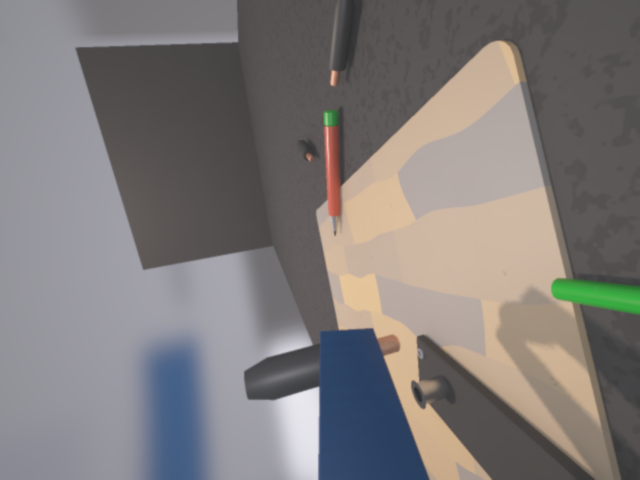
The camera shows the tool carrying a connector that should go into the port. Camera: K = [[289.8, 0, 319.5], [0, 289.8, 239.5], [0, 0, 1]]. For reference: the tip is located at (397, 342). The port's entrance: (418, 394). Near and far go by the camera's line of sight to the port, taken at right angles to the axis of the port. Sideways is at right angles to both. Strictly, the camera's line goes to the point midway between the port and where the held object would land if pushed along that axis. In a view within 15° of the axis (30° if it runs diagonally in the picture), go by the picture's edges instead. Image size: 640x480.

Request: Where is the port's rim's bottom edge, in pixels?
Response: (421, 402)
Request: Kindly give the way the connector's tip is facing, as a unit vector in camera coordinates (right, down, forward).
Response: [0.96, -0.18, 0.21]
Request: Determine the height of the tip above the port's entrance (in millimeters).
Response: 16.8
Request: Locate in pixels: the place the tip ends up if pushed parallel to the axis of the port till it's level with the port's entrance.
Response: (442, 329)
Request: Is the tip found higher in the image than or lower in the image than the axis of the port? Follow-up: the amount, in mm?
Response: 18.2 mm higher
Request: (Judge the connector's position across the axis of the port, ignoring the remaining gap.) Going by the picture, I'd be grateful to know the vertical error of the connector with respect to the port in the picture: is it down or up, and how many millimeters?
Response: Up, 18.2 mm
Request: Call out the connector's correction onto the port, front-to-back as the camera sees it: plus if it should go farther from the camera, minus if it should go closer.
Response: +40.9 mm
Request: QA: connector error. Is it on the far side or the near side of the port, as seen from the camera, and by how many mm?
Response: Near side, 40.9 mm
